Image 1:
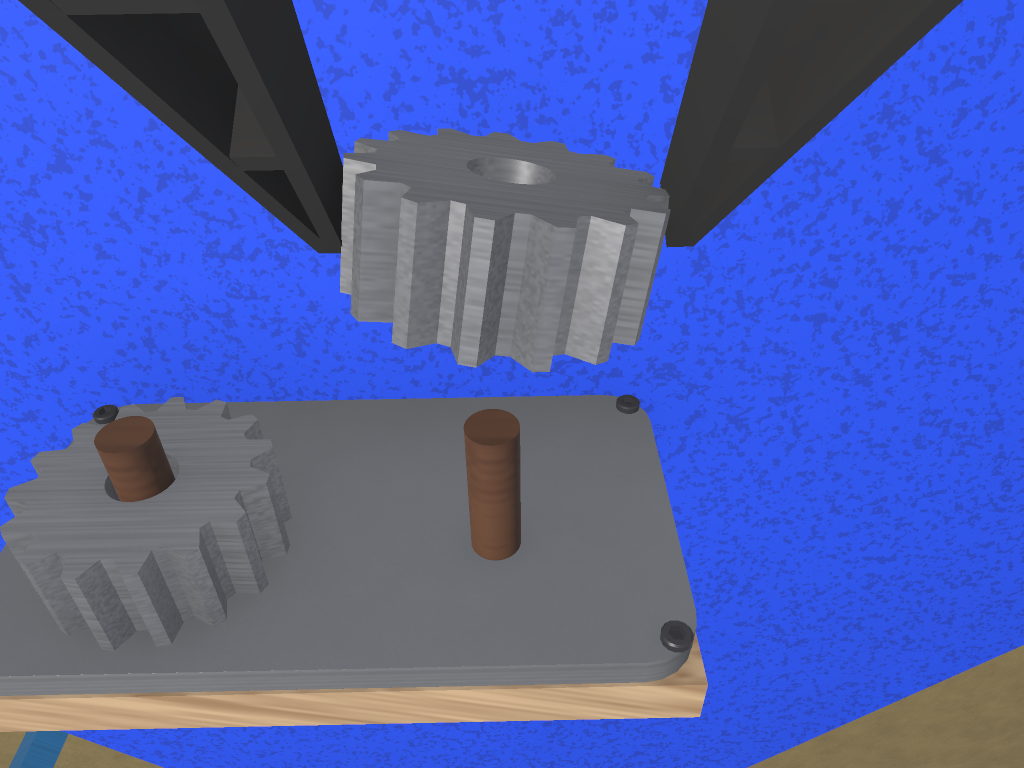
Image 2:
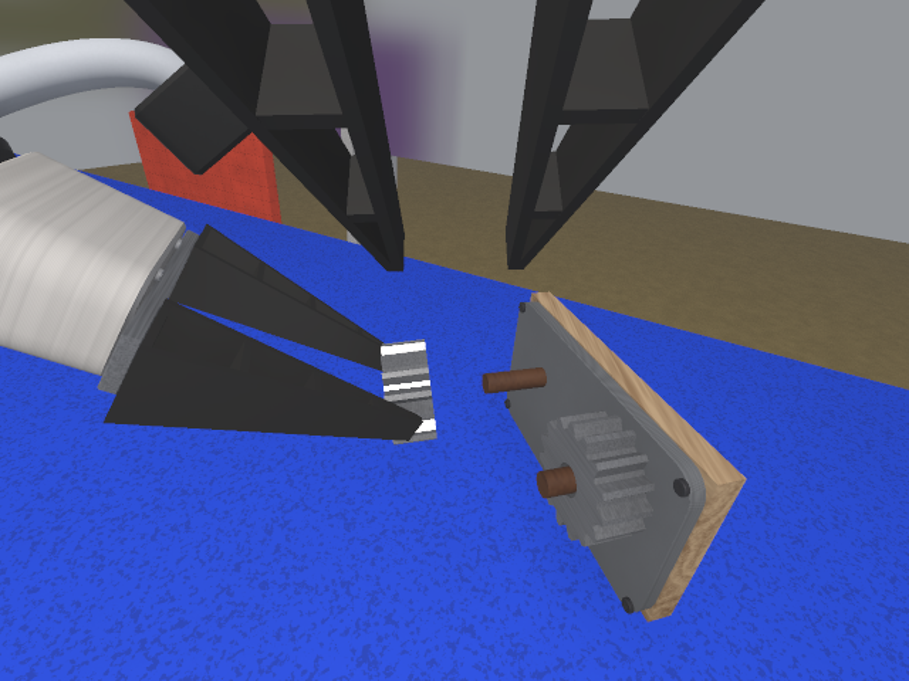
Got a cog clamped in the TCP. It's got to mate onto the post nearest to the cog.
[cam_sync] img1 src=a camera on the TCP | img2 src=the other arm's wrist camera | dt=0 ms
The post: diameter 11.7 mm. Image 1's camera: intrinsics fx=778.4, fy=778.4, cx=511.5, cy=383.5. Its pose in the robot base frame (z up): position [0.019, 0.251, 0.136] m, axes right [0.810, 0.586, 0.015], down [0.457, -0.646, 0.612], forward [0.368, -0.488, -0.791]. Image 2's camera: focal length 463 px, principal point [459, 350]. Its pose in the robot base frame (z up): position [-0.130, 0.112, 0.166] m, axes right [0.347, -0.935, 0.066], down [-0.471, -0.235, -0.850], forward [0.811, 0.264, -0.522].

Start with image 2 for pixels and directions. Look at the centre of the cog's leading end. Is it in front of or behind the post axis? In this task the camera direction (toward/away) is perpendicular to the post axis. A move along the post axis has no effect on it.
Behind
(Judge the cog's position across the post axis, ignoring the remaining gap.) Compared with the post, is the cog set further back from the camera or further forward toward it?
Further back
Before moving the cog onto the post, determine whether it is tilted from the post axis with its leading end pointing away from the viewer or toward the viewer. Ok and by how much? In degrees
11.4 degrees toward
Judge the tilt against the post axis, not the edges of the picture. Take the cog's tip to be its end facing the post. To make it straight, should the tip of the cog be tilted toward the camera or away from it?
The tip should be tilted 11.4° away from the camera.
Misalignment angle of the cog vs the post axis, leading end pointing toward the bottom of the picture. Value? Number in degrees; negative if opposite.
-0.8
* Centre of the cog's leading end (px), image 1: [494, 296]
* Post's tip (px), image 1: [491, 426]
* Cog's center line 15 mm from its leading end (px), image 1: [505, 217]
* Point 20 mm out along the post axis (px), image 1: [488, 347]
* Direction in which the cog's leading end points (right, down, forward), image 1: [-0.13, 0.86, 0.49]
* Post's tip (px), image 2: [485, 383]
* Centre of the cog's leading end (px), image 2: [430, 388]
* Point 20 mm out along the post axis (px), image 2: [451, 387]
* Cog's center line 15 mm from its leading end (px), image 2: [403, 392]
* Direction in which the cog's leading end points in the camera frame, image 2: [0.99, -0.13, 0.08]
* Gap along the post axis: 31.5 mm
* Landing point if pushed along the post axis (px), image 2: [484, 382]
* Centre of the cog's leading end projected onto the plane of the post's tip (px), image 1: [498, 427]
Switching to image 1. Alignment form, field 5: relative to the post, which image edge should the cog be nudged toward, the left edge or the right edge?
Left edge
